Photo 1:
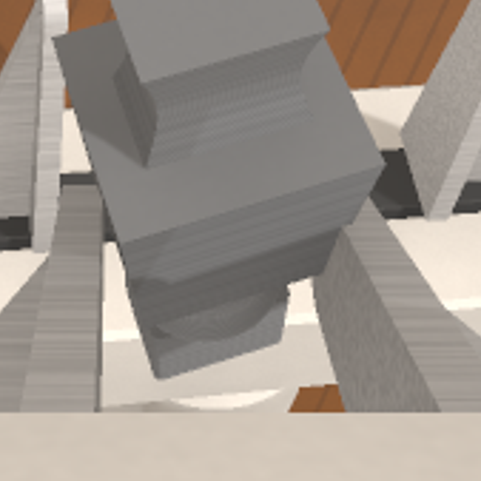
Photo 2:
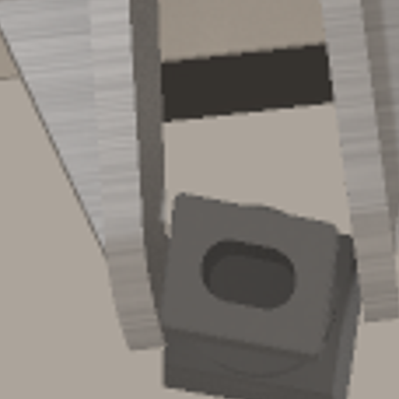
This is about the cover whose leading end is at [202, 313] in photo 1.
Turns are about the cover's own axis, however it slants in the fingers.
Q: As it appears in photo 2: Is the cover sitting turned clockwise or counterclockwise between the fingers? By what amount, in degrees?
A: 17° clockwise
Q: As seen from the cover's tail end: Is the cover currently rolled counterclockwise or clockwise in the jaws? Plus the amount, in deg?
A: 17° counterclockwise
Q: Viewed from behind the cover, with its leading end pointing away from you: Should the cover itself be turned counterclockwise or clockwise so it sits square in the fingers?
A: Clockwise
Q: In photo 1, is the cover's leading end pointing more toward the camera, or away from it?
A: Away
